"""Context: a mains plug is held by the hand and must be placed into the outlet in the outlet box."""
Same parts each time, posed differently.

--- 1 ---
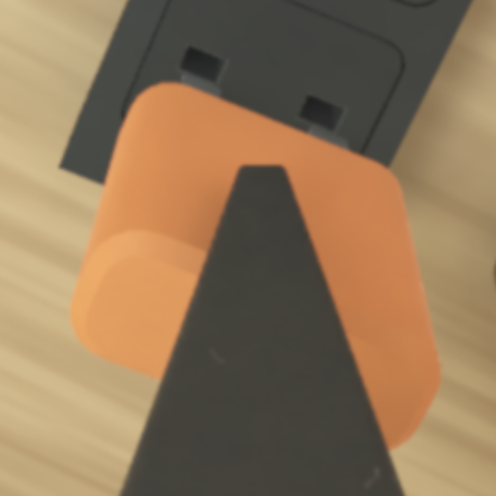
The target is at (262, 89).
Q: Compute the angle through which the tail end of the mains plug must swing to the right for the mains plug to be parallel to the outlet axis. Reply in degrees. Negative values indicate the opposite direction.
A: 0

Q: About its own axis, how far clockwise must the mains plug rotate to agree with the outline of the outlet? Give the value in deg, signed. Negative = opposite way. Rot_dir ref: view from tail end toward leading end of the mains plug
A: 0

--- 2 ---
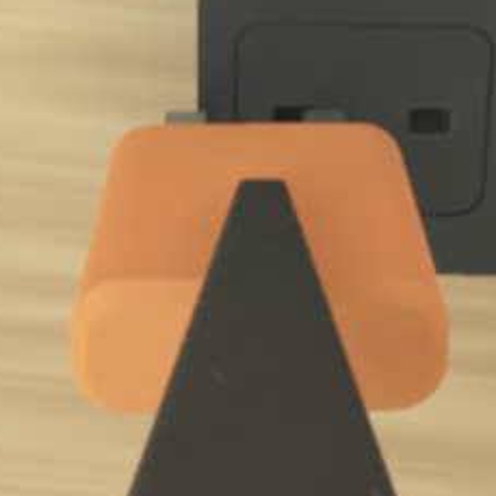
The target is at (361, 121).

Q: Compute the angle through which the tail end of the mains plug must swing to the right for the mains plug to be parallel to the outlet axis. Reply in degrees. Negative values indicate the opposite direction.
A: 0

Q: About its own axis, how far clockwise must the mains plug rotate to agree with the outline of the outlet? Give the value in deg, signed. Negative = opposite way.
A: 1

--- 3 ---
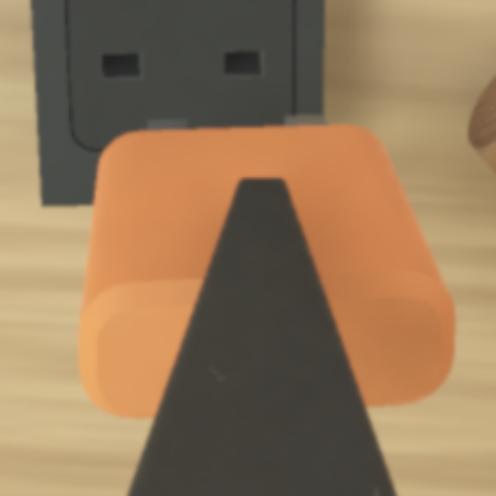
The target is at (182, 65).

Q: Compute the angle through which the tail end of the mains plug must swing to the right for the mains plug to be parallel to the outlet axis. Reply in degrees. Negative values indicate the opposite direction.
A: -2

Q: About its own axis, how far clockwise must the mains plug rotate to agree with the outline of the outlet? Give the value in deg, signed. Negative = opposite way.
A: 0

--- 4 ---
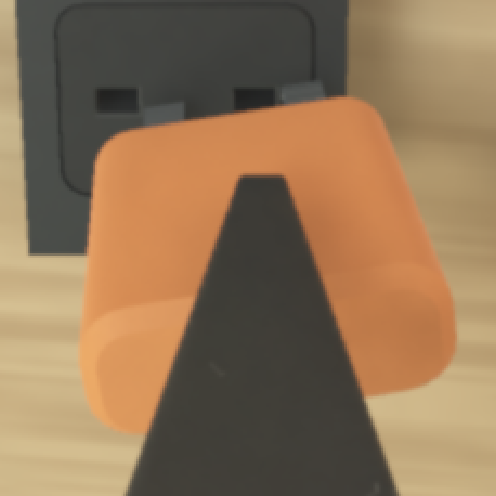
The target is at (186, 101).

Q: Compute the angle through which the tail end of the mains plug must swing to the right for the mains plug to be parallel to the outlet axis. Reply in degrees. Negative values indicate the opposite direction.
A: -5

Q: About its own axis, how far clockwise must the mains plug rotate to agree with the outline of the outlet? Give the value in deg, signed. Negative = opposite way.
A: 8

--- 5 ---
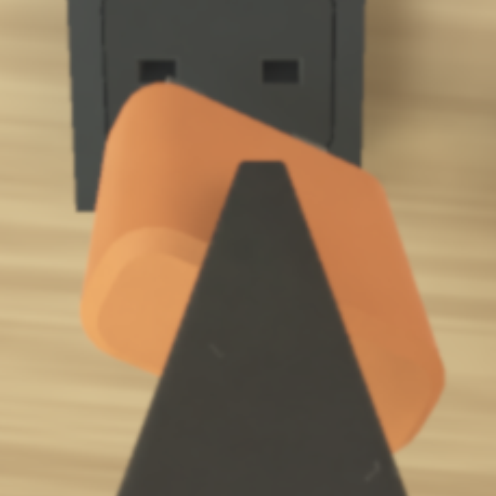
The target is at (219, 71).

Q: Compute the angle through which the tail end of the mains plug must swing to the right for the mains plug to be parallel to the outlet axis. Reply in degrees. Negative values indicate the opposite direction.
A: -3

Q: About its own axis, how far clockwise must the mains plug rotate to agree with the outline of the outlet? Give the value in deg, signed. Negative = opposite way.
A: -27

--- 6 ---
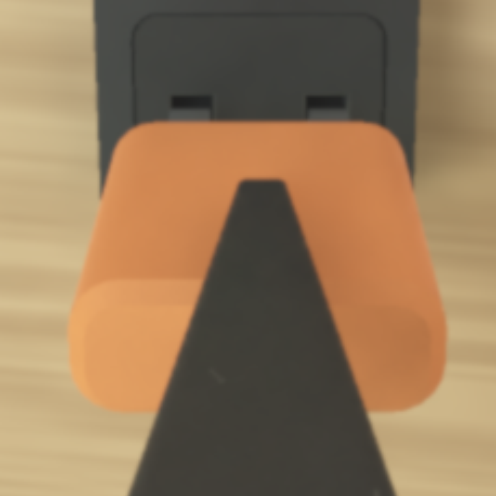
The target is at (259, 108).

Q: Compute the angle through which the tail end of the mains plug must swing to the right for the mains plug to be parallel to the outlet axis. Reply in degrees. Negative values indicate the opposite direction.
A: 0

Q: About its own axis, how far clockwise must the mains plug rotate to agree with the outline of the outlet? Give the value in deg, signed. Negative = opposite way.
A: 0

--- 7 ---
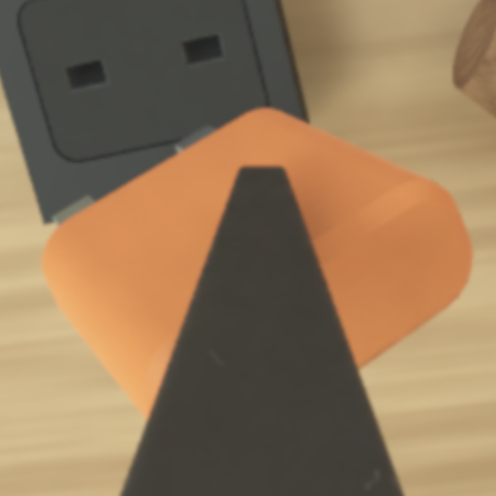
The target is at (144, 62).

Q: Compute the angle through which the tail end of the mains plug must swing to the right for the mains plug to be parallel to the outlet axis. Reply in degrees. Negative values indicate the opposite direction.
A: -21

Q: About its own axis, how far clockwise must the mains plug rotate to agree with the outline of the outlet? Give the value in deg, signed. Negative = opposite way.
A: 9

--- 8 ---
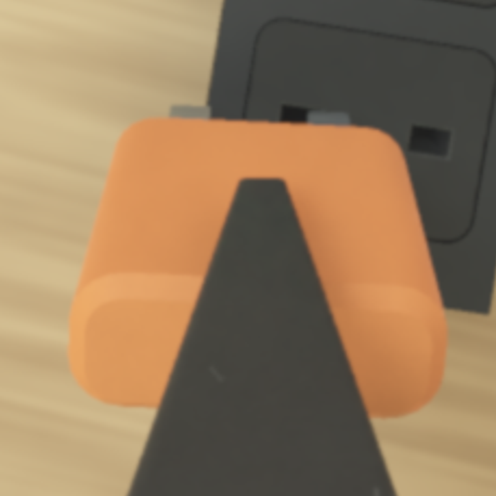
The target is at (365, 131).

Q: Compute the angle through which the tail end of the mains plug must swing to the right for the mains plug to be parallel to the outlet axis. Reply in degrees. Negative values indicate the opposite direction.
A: 2

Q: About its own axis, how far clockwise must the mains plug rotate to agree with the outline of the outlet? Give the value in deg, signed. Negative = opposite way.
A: 7
